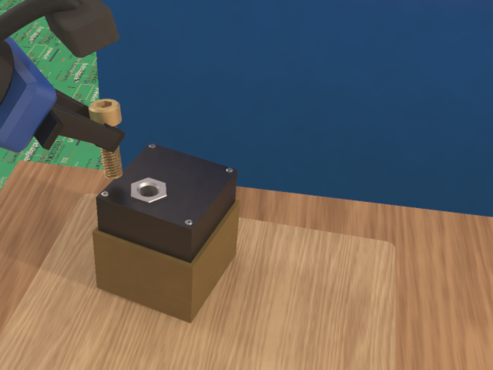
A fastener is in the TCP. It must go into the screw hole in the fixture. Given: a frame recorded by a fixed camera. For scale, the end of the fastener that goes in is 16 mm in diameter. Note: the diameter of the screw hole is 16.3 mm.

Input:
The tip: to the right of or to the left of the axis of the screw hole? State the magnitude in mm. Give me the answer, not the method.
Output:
Left, 29 mm

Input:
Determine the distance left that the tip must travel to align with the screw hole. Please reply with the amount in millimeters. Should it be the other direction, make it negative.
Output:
-29

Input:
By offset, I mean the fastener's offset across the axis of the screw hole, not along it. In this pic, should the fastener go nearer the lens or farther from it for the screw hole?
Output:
Nearer

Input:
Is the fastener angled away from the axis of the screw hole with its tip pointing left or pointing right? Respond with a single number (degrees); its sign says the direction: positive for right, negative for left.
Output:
4

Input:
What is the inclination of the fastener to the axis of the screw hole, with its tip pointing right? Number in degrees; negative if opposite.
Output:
4

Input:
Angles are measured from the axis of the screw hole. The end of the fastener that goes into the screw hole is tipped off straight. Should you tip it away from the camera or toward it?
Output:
away

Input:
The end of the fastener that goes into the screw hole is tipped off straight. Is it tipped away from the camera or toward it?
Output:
toward
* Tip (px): (113, 174)
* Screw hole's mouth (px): (148, 189)
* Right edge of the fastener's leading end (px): (122, 174)
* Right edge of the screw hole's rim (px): (158, 189)
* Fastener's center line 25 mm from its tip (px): (109, 148)
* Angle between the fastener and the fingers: 52°
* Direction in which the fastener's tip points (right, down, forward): [0.02, 0.86, 0.50]
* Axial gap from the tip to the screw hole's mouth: 8 mm
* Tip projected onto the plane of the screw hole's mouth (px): (113, 182)
